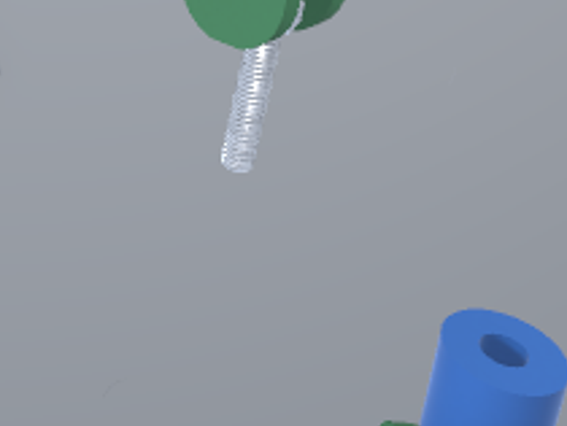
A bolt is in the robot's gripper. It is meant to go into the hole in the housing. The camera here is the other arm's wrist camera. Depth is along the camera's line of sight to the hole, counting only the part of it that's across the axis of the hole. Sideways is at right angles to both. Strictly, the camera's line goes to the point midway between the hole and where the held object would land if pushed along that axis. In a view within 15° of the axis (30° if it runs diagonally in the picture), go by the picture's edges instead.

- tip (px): (236, 162)
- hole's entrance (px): (503, 350)
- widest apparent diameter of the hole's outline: 53 px
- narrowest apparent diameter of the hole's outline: 28 px
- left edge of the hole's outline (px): (479, 342)
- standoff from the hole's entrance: 2.7 mm
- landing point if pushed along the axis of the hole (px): (234, 181)
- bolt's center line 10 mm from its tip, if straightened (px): (247, 89)

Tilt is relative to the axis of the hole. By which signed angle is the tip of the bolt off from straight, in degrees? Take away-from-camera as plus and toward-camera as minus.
+5°

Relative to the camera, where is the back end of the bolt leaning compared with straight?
Toward the camera

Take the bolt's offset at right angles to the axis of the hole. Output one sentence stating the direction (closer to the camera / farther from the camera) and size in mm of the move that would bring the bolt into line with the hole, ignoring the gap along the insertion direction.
Move it 16.1 mm closer to the camera.

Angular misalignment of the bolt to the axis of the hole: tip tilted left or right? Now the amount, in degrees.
4° left
